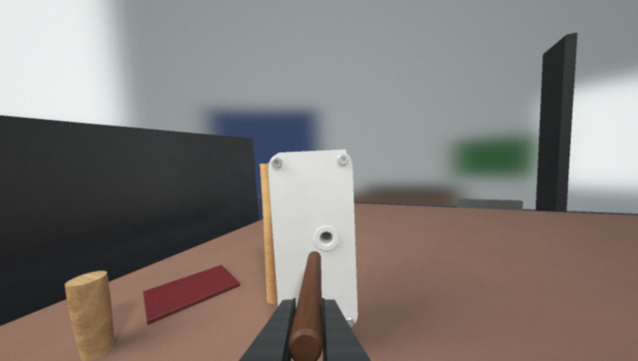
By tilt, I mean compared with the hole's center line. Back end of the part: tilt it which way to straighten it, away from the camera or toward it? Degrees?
Away from the camera, 10.8°
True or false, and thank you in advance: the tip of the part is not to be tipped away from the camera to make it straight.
True
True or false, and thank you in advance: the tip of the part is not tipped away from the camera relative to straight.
False
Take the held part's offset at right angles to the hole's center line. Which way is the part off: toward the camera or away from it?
Away from the camera, 5 mm.
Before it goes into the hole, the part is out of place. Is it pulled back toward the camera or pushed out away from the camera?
Pushed out
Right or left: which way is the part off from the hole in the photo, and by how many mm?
Left, 7 mm
